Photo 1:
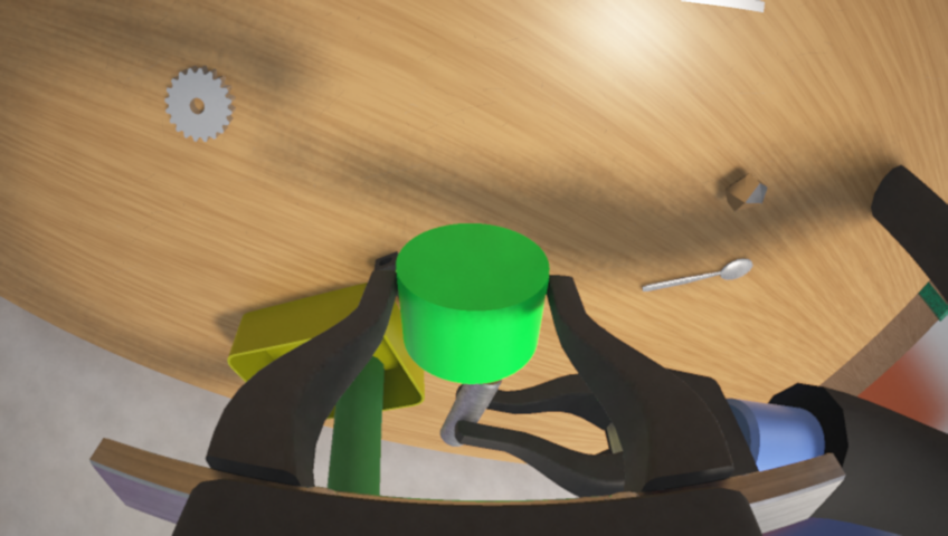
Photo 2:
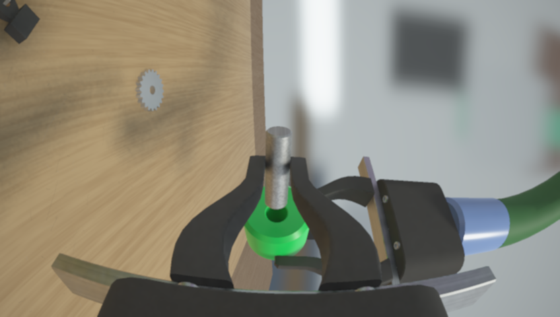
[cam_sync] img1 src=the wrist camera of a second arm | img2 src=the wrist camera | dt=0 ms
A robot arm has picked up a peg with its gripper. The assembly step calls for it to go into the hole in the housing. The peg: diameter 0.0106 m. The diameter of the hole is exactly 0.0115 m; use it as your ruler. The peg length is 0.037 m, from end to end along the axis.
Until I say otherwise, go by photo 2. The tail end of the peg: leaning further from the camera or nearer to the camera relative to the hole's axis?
further
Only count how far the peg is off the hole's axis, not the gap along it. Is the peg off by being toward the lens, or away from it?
Toward the lens, 3.9 mm.
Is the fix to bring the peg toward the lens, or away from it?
Away from the lens, 3.9 mm.
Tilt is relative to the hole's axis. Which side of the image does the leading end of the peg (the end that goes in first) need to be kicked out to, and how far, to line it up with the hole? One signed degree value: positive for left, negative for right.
-2°
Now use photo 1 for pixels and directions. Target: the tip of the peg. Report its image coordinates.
(487, 373)
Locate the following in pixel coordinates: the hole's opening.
(476, 338)
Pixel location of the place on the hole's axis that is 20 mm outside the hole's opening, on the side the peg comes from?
(474, 382)
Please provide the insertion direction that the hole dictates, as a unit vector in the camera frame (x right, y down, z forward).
[0.03, -0.82, -0.57]
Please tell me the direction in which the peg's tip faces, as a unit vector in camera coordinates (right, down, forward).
[0.33, -0.79, -0.52]
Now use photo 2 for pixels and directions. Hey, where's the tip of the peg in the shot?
(275, 202)
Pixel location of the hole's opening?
(276, 212)
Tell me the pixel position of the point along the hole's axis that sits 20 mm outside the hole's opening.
(276, 190)
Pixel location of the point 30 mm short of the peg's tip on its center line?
(278, 145)
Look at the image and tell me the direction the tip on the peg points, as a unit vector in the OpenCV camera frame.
[-0.05, 0.87, 0.50]
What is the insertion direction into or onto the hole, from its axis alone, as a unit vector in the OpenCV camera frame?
[-0.02, 0.68, 0.73]
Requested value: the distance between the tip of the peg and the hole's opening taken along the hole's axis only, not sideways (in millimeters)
15.8 mm
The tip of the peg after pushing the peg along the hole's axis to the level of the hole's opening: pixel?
(275, 218)
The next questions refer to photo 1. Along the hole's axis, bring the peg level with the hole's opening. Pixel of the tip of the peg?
(490, 337)
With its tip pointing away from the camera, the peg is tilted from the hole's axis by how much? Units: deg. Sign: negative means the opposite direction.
3
